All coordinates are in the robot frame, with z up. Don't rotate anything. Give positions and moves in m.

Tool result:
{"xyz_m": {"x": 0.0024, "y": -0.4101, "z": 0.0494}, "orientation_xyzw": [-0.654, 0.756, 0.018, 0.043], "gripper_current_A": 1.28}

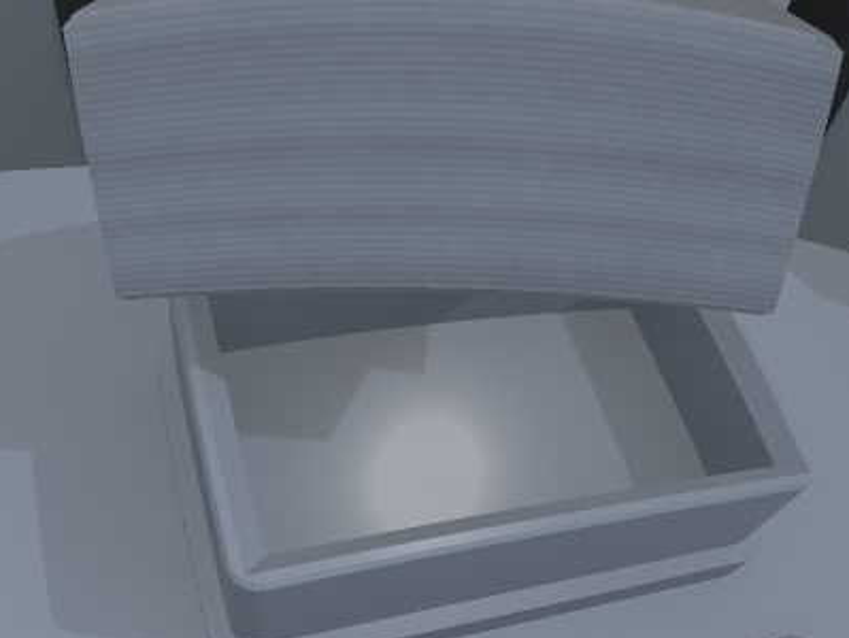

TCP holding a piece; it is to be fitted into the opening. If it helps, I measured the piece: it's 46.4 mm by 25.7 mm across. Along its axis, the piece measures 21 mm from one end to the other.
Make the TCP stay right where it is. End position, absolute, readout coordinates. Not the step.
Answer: {"x": 0.0024, "y": -0.4101, "z": 0.0494}

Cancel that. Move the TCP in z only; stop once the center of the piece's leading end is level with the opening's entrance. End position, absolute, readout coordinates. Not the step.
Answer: {"x": 0.0024, "y": -0.4101, "z": 0.0406}
